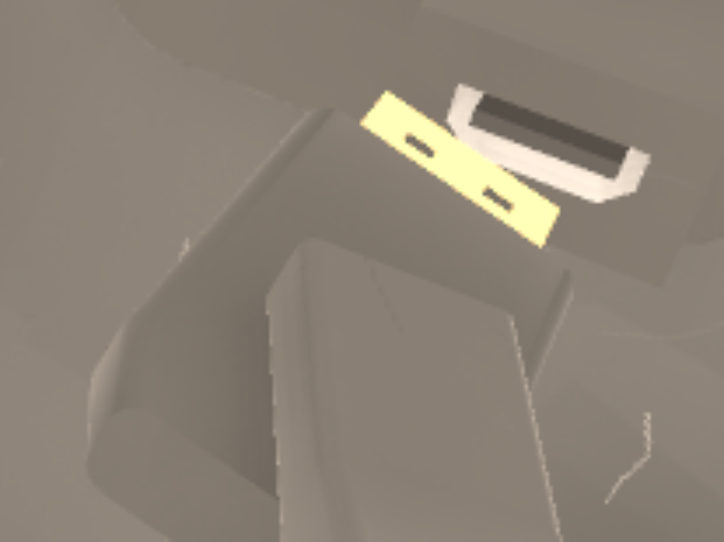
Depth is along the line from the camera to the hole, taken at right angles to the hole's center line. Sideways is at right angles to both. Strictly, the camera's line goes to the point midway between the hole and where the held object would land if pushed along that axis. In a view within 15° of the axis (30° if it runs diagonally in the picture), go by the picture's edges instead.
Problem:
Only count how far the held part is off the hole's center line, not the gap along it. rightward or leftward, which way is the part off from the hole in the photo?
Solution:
leftward
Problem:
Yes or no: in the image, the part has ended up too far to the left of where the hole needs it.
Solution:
Yes
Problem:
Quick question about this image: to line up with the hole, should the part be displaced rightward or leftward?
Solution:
It should be displaced rightward.
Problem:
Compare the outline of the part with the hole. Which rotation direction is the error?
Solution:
Clockwise
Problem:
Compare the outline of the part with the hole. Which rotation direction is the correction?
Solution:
Counterclockwise
